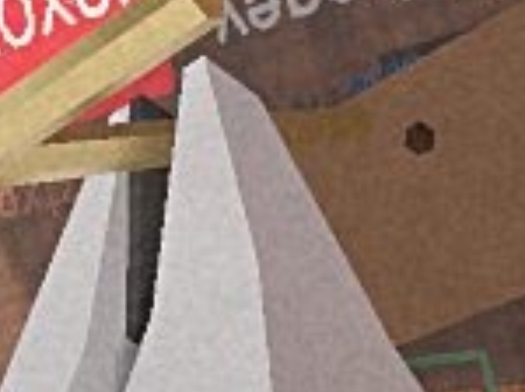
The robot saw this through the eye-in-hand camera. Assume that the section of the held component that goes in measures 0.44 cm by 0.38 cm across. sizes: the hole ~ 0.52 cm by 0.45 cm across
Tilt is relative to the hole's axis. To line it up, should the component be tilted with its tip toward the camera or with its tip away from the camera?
Tilt it 4° with its tip toward the camera.
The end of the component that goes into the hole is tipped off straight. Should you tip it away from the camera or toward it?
toward
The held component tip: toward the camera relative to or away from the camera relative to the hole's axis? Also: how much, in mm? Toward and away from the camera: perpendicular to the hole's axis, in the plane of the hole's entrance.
4.9 mm toward
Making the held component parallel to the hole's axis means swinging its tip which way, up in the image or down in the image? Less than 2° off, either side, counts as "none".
up
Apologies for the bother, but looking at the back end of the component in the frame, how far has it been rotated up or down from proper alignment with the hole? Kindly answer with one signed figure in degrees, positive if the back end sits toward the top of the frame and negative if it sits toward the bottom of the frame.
+3°
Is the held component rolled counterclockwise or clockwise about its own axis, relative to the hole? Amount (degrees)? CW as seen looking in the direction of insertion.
Hard to tell from this view: somewhere between 25° clockwise and 5° counterclockwise. I'd look again from closer, or from another side.
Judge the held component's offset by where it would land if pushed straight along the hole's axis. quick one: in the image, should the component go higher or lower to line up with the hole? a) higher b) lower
b
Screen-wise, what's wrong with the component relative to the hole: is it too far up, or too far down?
It's too far up on the screen.
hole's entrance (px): (419, 138)
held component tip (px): (359, 123)
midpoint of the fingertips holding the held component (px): (184, 100)
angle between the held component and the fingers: 55°
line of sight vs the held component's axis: 25°
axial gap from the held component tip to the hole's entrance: 25.3 mm
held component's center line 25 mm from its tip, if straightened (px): (250, 150)
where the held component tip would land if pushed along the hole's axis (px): (441, 102)
